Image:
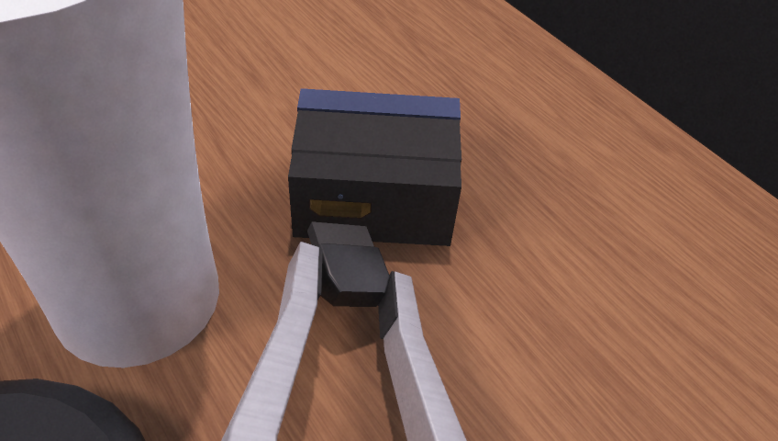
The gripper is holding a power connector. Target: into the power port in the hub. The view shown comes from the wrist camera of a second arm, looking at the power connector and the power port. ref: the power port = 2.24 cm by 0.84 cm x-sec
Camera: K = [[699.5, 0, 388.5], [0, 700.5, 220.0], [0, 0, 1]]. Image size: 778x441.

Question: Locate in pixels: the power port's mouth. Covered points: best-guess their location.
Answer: [340, 209]

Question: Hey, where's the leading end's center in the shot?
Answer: [335, 230]

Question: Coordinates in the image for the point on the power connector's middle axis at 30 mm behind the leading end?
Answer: [358, 296]

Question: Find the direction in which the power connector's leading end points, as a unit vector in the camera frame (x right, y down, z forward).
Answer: [-0.30, -0.72, 0.62]

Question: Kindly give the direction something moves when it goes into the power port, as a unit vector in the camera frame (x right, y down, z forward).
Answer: [0.03, -0.75, 0.66]

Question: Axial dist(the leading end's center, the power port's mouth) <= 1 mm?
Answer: no

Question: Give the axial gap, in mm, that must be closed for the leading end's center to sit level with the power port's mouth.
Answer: 12.2 mm

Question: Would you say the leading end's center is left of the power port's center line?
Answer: yes

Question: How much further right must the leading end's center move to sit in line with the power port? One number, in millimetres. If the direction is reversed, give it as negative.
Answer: 1.0

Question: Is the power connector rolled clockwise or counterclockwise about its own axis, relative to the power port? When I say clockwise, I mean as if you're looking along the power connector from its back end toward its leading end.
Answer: clockwise

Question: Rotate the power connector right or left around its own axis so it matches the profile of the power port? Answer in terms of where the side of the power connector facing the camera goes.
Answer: left

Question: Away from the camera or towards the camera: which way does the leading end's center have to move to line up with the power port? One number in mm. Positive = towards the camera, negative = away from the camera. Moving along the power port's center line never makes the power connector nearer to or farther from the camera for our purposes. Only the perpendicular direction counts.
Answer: -1.5

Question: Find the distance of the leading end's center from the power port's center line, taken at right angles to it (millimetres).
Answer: 1.8 mm
